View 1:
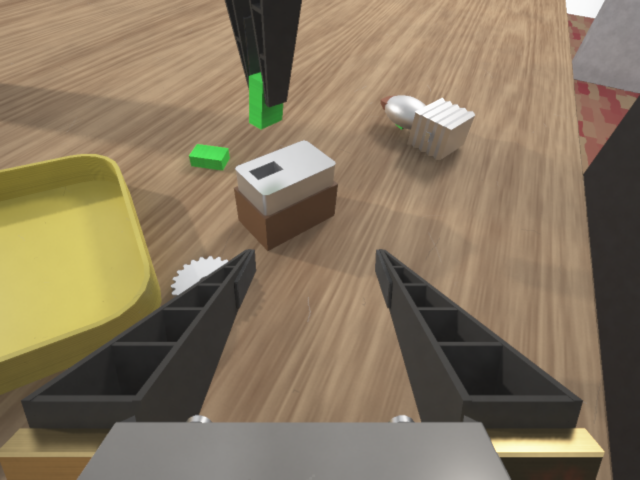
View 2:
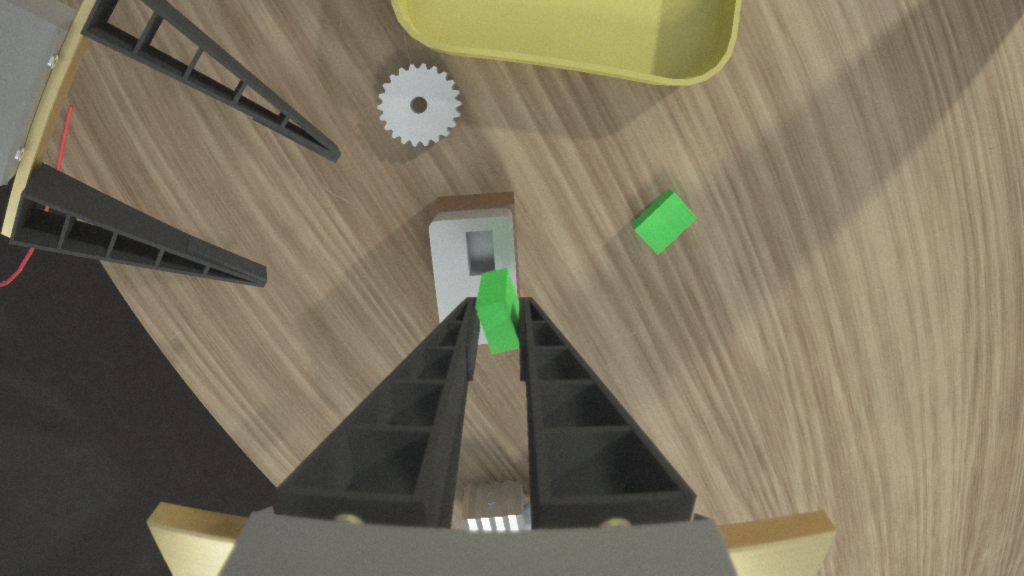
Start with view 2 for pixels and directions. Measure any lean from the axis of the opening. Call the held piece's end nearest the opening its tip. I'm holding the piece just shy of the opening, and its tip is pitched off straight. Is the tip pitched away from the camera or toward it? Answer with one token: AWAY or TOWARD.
TOWARD

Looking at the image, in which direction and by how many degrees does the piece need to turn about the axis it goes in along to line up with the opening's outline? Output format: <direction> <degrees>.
clockwise 12

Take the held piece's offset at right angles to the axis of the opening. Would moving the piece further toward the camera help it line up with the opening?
Yes

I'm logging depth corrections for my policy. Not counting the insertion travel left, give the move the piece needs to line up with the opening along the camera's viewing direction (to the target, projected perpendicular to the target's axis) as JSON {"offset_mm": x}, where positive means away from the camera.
{"offset_mm": -5}

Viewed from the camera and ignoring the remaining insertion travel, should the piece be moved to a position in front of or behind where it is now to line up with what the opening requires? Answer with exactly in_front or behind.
in_front

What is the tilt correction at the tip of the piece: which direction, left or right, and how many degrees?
Left, 2°

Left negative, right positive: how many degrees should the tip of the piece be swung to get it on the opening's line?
-2°

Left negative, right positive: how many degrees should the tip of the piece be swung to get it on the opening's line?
-2°

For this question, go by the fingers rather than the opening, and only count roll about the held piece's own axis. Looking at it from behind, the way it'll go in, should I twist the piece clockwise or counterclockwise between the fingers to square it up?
clockwise

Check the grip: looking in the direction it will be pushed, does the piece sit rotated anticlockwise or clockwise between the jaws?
It sits rotated anticlockwise between the jaws.

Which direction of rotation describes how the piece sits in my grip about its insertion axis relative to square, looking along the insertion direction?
Counterclockwise

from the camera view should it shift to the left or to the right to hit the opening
to the left

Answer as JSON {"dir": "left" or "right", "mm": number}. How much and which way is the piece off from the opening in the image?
{"dir": "right", "mm": 9}

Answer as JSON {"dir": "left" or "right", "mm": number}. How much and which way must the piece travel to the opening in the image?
{"dir": "left", "mm": 9}
